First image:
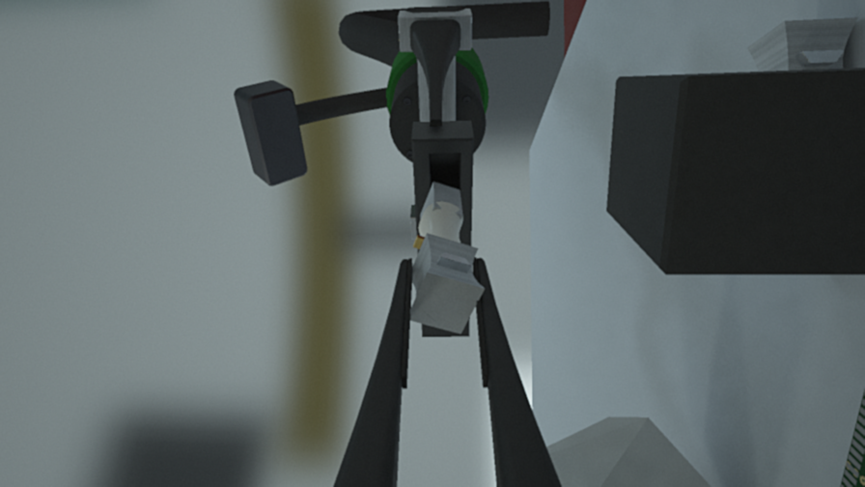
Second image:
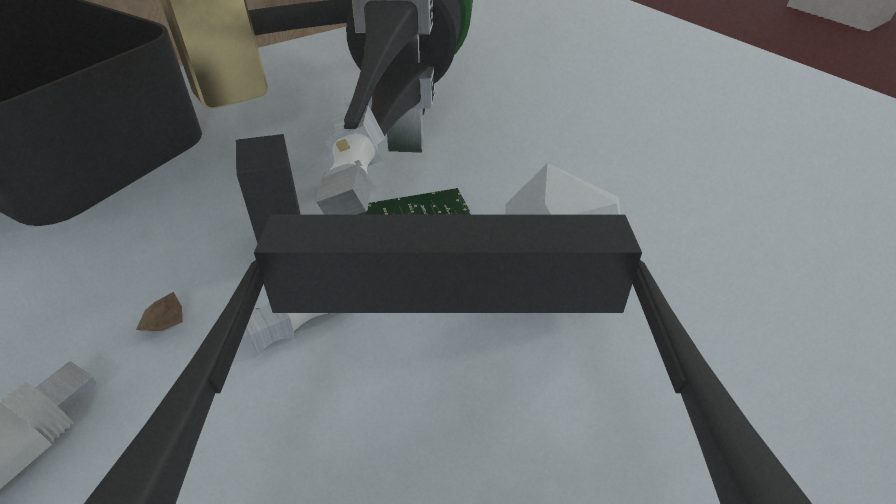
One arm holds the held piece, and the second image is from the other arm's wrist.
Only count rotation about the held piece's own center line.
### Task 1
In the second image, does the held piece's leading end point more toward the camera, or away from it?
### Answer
toward
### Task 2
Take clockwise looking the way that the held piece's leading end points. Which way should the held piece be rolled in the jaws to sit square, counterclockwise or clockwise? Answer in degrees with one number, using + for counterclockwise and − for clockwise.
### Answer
21
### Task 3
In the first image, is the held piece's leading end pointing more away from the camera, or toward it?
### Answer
away
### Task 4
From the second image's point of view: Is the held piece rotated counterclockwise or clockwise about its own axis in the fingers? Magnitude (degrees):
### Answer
21° counterclockwise
